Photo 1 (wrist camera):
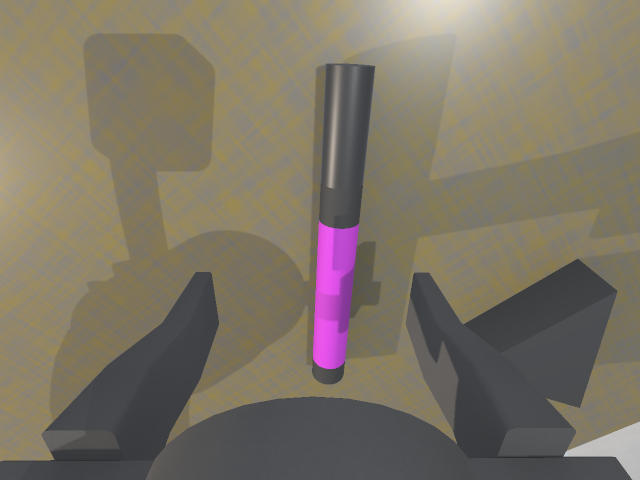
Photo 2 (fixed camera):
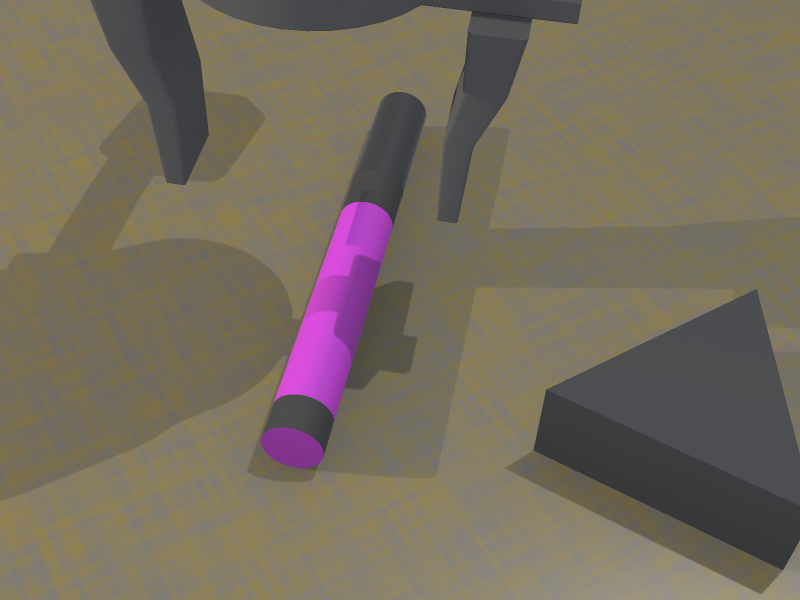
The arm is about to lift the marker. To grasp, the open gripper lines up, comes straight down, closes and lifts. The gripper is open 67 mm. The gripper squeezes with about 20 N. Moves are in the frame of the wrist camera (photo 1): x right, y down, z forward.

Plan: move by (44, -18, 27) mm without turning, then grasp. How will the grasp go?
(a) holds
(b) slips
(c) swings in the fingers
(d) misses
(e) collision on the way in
e
